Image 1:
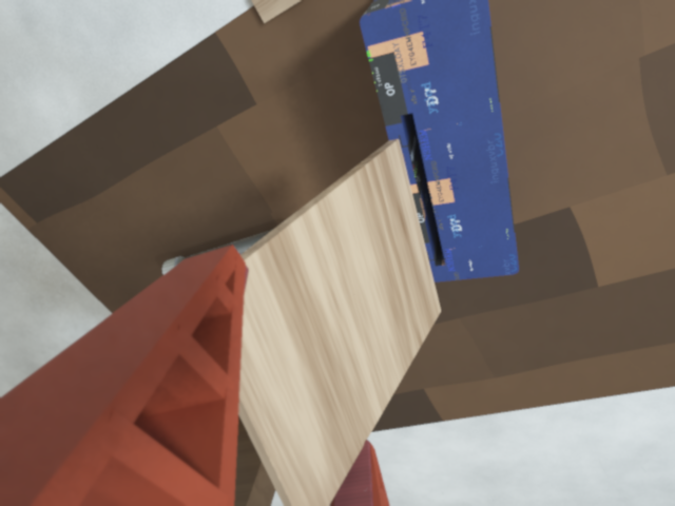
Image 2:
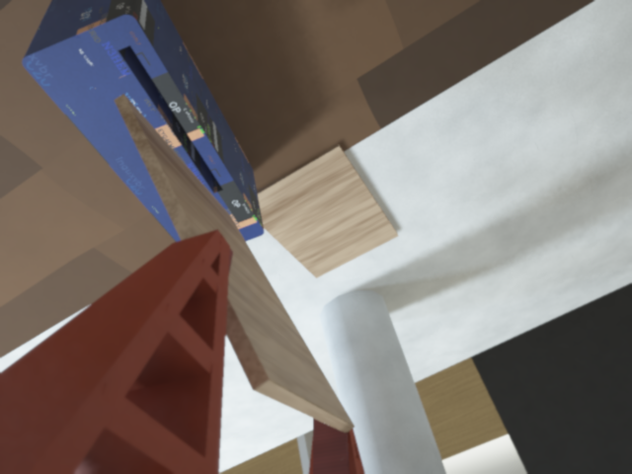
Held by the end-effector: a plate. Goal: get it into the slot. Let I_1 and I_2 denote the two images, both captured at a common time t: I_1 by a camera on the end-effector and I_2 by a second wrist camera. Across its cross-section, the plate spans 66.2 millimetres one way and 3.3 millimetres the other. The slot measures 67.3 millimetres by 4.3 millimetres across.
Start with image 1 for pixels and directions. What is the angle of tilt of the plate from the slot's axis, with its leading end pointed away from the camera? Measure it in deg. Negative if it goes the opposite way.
+3.6

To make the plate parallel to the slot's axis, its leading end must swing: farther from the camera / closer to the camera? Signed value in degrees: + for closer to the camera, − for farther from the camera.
+3.6
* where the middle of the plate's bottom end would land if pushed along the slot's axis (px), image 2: [181, 129]
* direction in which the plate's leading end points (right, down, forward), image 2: [-0.49, -0.68, 0.55]
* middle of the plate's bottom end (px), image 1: [417, 231]
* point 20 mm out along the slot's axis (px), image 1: [421, 225]
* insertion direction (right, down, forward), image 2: [-0.21, -0.72, 0.66]
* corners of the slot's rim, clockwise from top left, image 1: [400, 115], [412, 112], [445, 265], [435, 266]
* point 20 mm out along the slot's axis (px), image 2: [178, 163]
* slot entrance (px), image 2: [178, 130]

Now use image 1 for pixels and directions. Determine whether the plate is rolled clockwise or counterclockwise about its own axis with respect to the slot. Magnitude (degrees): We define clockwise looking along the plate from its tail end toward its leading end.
counterclockwise, 3.4 deg
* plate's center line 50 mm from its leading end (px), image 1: [350, 313]
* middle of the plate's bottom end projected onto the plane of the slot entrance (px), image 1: [421, 197]
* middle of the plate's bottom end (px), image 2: [182, 167]
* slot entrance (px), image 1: [425, 197]
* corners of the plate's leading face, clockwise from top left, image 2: [113, 99], [123, 93], [229, 214], [222, 219]
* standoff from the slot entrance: 23.2 mm
